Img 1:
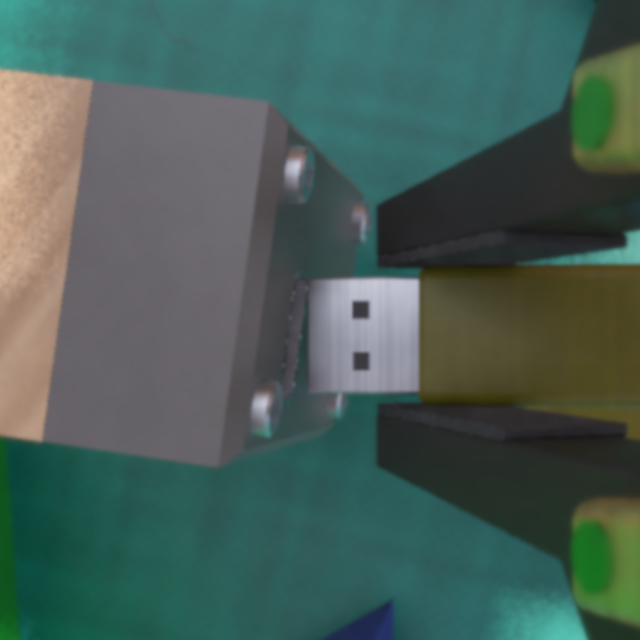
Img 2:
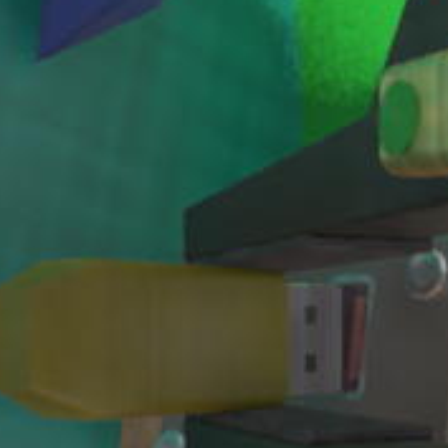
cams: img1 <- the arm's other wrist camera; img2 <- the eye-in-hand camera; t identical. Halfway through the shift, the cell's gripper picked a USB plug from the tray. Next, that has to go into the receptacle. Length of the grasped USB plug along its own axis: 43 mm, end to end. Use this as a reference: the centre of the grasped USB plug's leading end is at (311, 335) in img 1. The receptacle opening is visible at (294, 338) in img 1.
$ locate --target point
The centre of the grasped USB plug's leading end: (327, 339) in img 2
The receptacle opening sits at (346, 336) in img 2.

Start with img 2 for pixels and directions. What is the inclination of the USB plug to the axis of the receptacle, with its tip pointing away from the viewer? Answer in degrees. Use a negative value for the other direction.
2
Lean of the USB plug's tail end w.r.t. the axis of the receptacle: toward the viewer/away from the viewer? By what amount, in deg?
Toward, 2°
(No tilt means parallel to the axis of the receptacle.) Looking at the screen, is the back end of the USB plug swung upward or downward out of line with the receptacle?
downward
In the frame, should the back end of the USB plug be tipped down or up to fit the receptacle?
up
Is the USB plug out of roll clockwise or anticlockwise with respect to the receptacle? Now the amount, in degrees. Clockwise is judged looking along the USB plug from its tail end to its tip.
Anticlockwise, 2°
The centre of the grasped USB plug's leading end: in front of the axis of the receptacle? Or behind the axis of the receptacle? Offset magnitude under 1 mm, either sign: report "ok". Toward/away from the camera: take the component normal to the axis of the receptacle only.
Behind
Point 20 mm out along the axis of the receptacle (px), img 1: (483, 364)
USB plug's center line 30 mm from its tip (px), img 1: (597, 335)
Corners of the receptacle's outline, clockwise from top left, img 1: (297, 276), (307, 280), (291, 397), (280, 398)
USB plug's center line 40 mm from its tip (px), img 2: (41, 339)
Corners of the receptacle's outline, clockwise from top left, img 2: (334, 282), (369, 281), (358, 393), (323, 390)
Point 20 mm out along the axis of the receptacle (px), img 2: (223, 309)
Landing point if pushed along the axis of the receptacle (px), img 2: (335, 340)
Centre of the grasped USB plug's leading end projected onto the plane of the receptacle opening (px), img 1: (298, 333)
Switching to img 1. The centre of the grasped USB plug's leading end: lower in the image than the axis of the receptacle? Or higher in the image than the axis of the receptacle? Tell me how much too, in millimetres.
Higher, 1 mm
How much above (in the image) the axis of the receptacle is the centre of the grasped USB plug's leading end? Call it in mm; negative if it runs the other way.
1
